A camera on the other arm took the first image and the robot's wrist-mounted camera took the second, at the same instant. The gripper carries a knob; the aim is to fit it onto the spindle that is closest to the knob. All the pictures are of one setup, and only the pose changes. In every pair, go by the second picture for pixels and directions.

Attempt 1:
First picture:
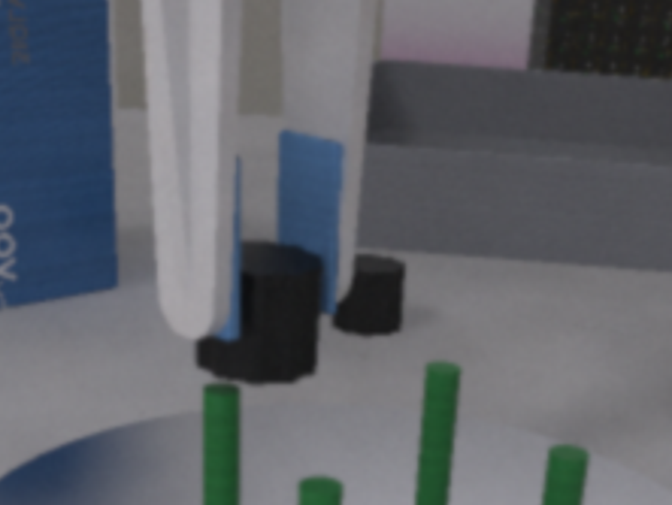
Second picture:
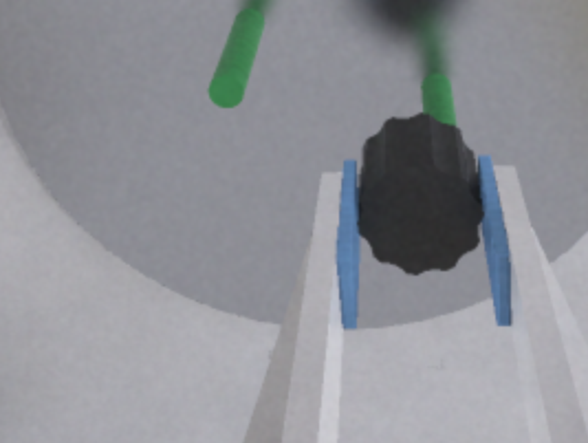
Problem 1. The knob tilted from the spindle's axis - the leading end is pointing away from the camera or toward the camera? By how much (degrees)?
2° away
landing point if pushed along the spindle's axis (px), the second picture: (416, 153)

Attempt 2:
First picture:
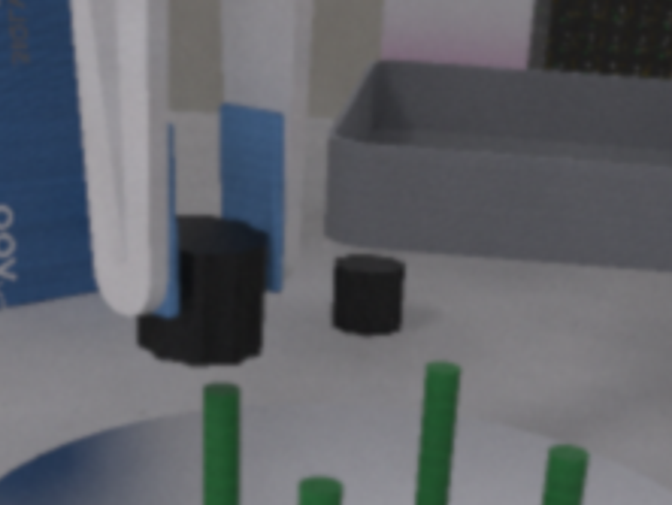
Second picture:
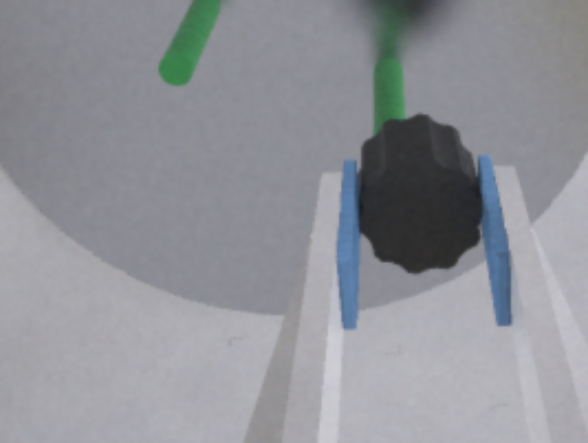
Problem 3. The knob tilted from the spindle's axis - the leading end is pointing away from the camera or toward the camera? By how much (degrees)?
4° away
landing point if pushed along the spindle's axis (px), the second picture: (413, 143)

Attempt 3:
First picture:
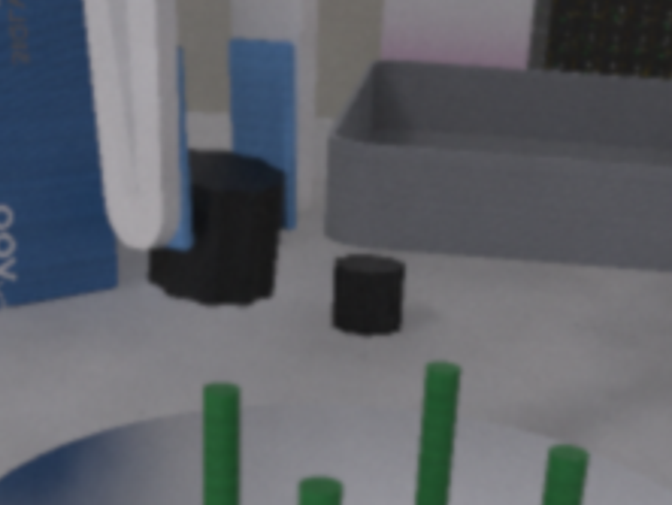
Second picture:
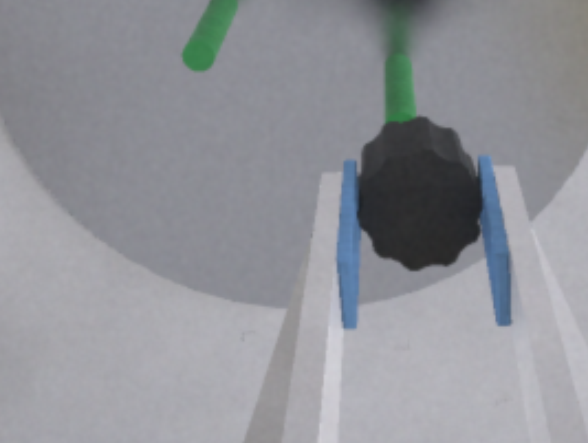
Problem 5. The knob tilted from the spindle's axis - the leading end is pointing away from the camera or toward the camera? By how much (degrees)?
7° away
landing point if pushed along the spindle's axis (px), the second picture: (411, 127)

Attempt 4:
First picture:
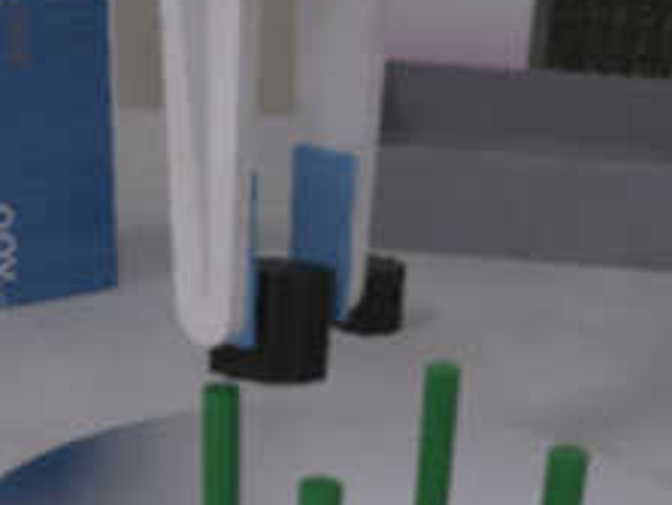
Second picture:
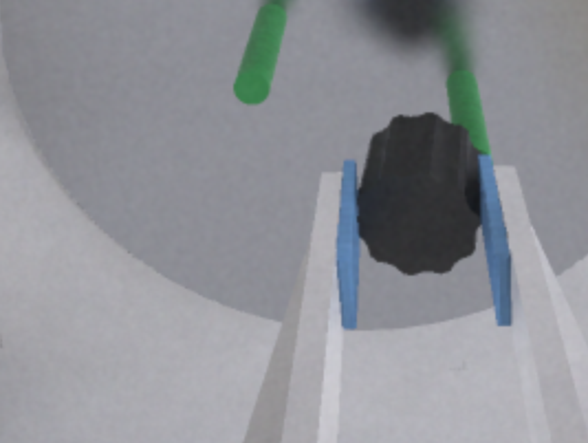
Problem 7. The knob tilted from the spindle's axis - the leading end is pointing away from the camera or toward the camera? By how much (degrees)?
3° toward
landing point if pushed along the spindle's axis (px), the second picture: (424, 157)

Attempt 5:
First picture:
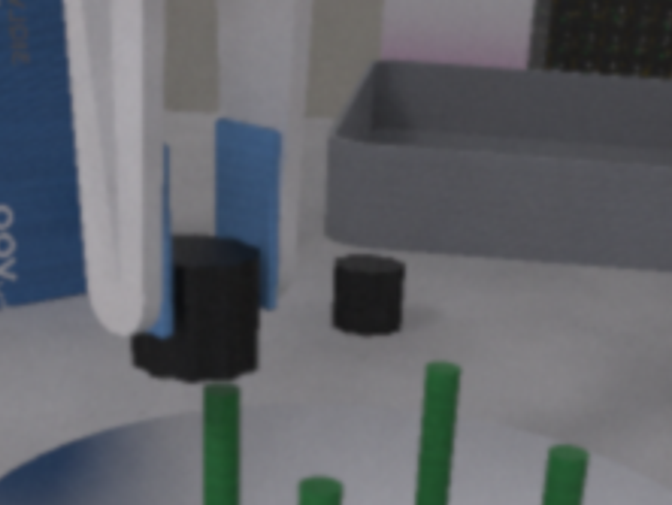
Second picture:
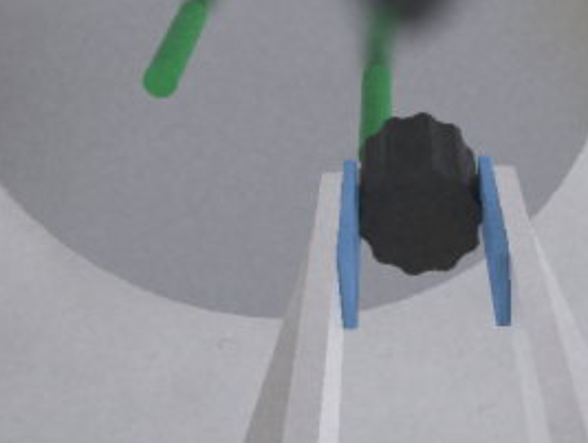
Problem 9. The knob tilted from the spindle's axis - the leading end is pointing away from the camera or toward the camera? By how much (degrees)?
0°
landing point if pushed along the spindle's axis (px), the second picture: (415, 144)

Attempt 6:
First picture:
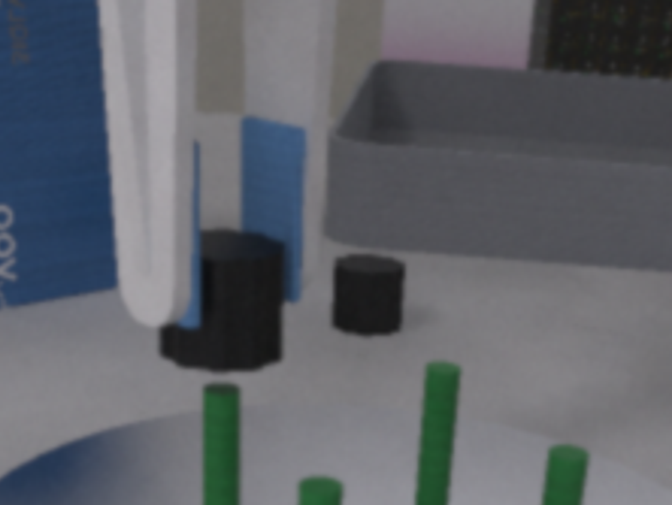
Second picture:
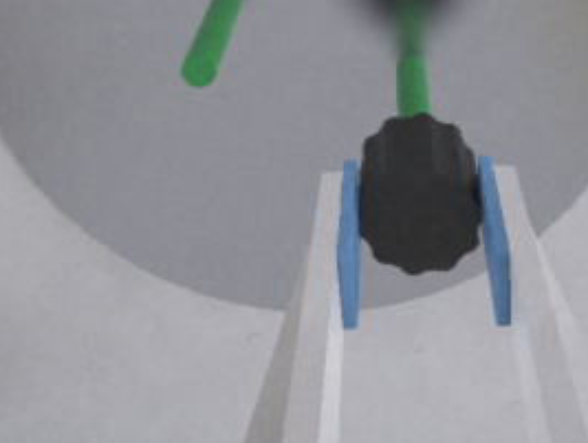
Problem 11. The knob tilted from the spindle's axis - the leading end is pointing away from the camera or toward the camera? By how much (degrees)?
0°
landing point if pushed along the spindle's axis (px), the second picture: (415, 146)
